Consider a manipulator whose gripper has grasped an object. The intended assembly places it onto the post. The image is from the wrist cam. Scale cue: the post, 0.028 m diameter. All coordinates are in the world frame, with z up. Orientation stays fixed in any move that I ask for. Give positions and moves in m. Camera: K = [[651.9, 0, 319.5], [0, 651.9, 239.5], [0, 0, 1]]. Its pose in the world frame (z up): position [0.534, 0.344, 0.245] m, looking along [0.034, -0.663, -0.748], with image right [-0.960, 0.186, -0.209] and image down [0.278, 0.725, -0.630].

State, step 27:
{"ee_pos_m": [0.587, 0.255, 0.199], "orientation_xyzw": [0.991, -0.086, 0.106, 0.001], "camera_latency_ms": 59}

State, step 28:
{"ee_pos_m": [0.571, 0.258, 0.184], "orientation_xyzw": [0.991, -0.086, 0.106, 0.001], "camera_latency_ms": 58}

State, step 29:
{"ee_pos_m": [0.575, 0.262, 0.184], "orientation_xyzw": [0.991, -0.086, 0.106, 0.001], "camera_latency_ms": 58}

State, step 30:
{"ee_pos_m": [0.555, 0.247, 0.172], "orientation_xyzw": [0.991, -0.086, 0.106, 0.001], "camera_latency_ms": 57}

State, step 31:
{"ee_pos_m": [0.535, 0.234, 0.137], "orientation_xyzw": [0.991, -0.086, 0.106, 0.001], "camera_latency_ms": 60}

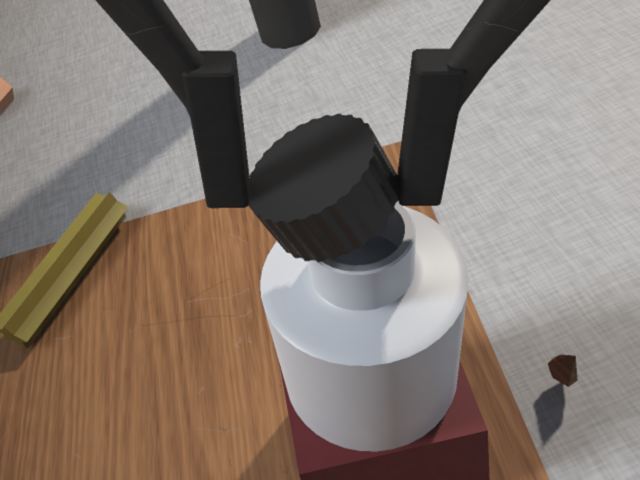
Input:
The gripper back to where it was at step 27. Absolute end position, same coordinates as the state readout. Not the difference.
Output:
[0.587, 0.255, 0.199]

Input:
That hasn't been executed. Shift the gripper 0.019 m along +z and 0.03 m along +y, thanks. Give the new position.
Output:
[0.535, 0.264, 0.156]

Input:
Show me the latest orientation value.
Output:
[0.991, -0.086, 0.106, 0.001]

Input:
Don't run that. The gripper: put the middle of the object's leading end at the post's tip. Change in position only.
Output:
[-0.004, 0.002, -0.008]
